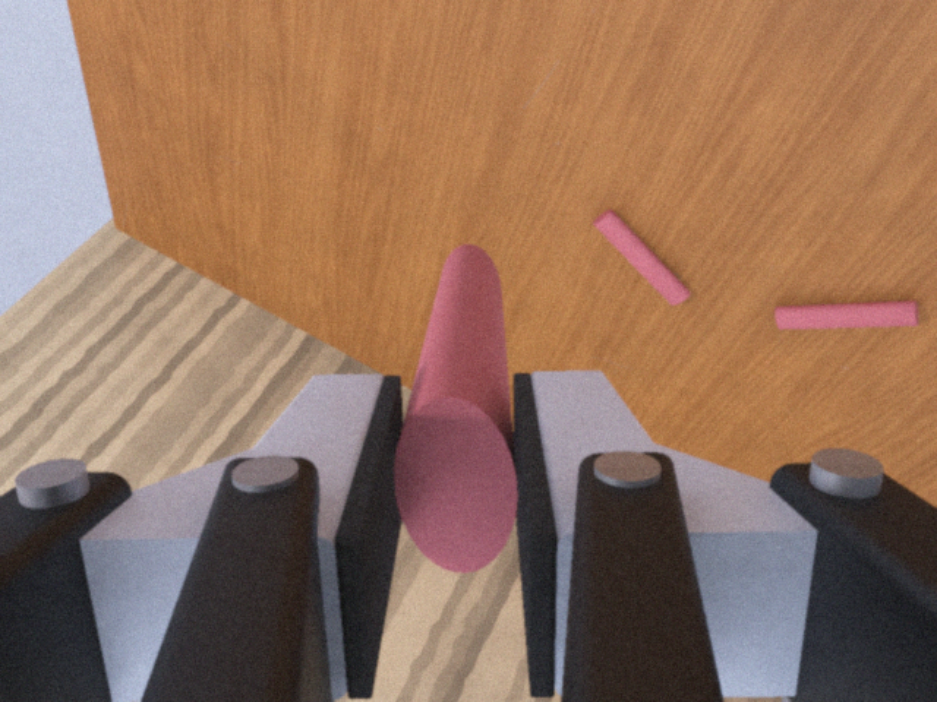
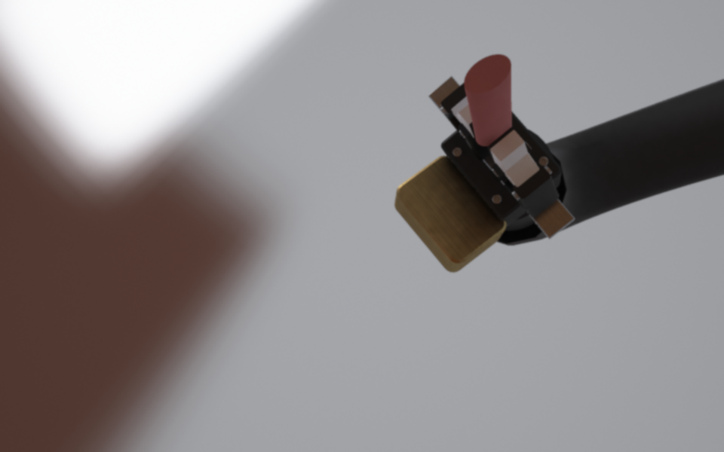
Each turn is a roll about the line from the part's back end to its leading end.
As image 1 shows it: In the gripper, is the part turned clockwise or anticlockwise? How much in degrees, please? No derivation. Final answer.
5° anticlockwise

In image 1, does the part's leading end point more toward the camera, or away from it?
Away

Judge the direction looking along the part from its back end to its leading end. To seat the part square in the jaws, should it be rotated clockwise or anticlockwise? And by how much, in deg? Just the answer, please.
5° clockwise

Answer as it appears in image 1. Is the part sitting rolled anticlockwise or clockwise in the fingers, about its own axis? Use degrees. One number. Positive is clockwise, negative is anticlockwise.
-5
